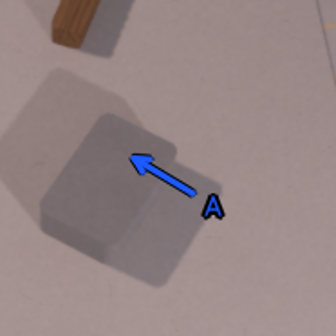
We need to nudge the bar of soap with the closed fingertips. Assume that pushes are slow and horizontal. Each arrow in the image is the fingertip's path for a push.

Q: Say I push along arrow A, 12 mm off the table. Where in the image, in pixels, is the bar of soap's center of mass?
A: [108, 187]

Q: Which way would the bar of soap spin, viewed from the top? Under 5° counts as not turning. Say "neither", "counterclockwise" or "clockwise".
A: counterclockwise
